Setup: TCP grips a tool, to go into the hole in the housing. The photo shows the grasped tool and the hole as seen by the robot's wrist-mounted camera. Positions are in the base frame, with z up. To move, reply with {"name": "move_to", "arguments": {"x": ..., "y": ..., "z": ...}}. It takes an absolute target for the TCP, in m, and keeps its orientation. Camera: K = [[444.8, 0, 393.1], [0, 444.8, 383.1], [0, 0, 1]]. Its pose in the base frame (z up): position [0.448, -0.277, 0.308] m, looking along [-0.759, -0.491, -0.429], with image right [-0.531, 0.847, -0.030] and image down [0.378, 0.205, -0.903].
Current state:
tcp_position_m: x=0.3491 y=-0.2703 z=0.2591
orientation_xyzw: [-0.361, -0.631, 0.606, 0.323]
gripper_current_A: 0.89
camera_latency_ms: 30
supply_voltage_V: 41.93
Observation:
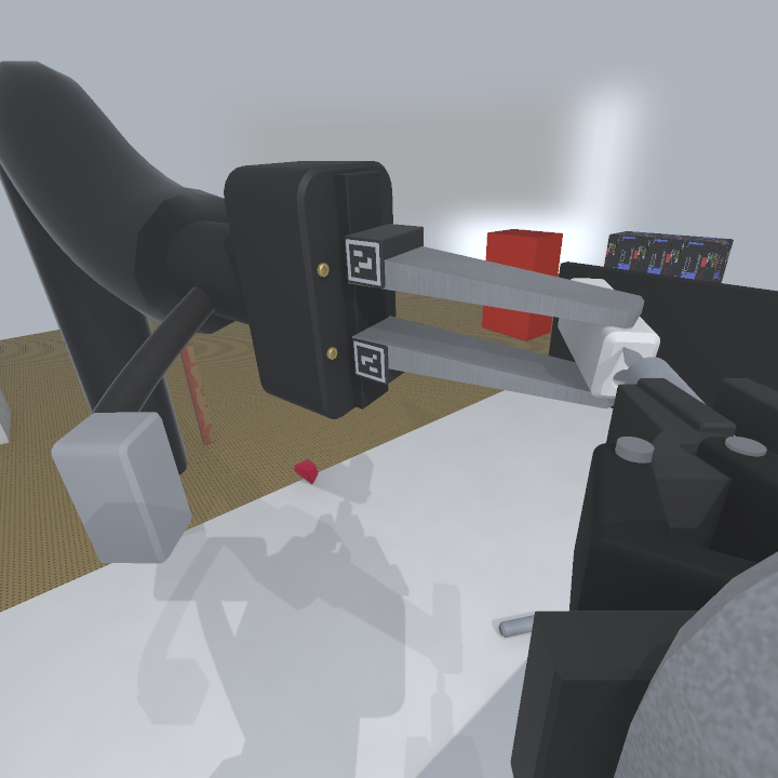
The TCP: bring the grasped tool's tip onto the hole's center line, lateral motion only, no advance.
{"name": "move_to", "arguments": {"x": 0.3474, "y": -0.2687, "z": 0.2491}}
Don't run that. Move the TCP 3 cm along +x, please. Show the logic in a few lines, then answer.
Now at x=0.3491 y=-0.2703 z=0.2591
Move by x=0.0300 y=0.0000 z=0.0000
x: 0.3491 + 0.0300 = 0.3791
y: -0.2703 + 0.0000 = -0.2703
z: 0.2591 + 0.0000 = 0.2591
So: {"name": "move_to", "arguments": {"x": 0.3791, "y": -0.2703, "z": 0.2591}}
